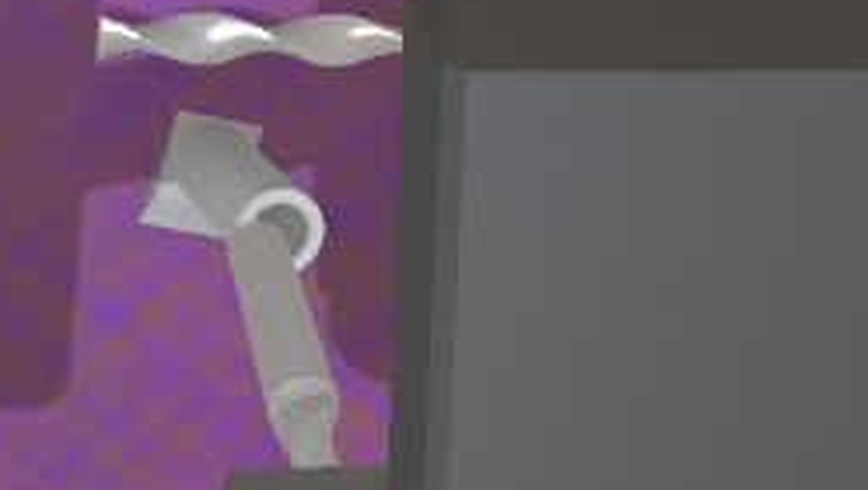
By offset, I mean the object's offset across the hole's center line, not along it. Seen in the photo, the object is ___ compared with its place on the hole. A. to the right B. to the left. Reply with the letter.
B
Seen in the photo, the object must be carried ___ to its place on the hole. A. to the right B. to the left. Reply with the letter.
A
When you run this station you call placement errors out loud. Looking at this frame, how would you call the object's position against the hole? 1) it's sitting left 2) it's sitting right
1
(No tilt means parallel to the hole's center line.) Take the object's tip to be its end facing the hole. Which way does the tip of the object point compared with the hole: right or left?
Right
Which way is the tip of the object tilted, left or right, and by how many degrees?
Right, 9 degrees
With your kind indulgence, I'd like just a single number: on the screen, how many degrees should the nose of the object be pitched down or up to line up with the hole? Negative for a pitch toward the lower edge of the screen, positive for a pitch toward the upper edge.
-6°
